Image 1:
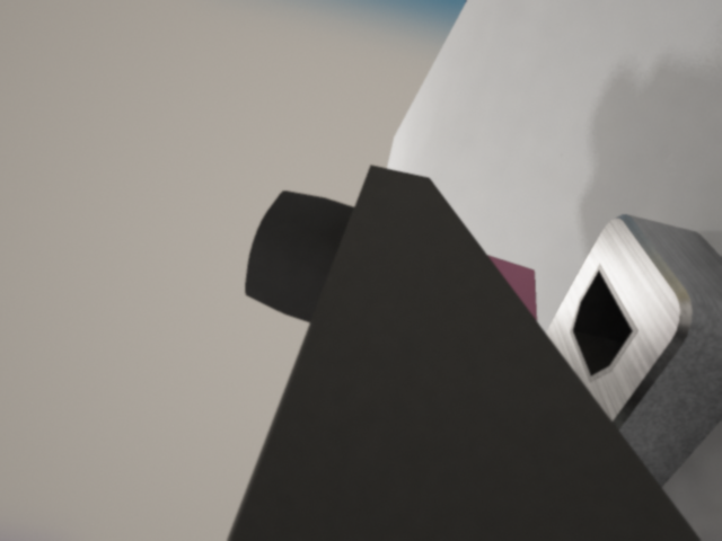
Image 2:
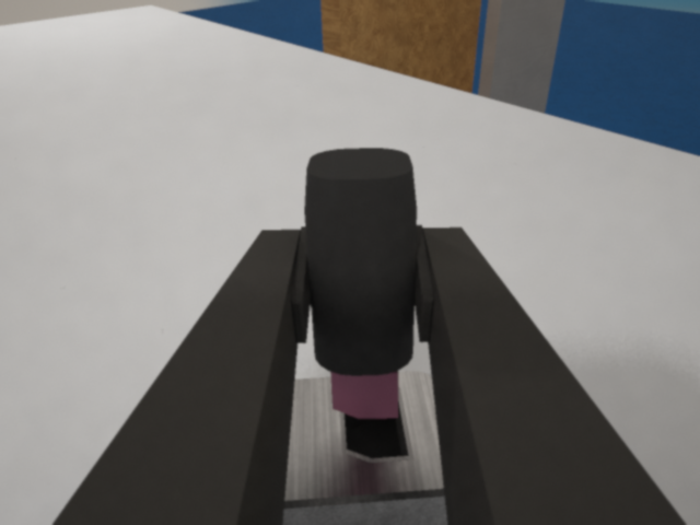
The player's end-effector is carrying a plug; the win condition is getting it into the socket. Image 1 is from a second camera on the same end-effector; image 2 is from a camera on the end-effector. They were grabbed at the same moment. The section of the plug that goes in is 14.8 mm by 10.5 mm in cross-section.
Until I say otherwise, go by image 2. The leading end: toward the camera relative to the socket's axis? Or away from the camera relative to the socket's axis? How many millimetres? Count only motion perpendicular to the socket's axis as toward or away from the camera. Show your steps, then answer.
Image 2: leading end at (364, 389), socket at (373, 423)
Image 1: leading end at (522, 326), socket at (597, 326)
Let g be the gap along the axis, d the offset away from image 2's camera, and s the offset to the right in image 2
s ≈ -1.6 mm
In image 2 it looks 5.6 mm out along the axis: 0.63 g + 0.78 d + 0.01 s = 5.6
In image 1 it looks 9.8 mm out along the axis: 0.88 g + 0.37 d - 0.29 s = 9.8
Solving: g = 11.5 mm, d = -2.1 mm
Answer: 2.1 mm toward
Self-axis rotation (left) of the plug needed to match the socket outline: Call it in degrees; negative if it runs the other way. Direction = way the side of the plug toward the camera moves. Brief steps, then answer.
Across its leading end, its midline runs from (334, 389) to (395, 388)
Matched to the socket, that would run from (333, 391) to (395, 387)
So it's rolled about 5° left
Answer: -5
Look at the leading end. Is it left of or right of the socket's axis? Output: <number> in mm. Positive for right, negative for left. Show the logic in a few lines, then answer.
Leading end at (364, 389), socket at (373, 423)
Gap along the axis ≈ 11.4 mm
Pushed straight in, it lands at (365, 432)
Its miss has a component of 8.5 px left
Scale that way ≈ 5.44 px/mm
Offset = 8.5 / 5.44 = 1.6 mm
Answer: -1.6
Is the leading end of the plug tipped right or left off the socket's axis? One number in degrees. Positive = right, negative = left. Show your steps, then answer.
Leading end at (364, 389)
30 mm back along its center line: (360, 225)
If it were straight, that would be at (362, 239)
The difference has a component of 1.8 px left
At about 7.01 px/mm, that's 1.8 / 7.01 = 0.3 mm
Its rear end leans asin(0.3 / 30) = 1° that way, so its leading end points right
Answer: 1
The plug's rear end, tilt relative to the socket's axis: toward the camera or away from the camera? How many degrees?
9° away
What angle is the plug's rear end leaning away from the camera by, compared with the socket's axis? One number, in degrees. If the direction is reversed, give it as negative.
9
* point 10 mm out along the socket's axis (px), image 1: (533, 311)
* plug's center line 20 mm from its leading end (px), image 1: (391, 283)
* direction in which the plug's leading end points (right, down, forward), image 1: [0.95, 0.31, -0.05]
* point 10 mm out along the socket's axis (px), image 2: (373, 385)
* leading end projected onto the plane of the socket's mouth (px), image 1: (595, 343)
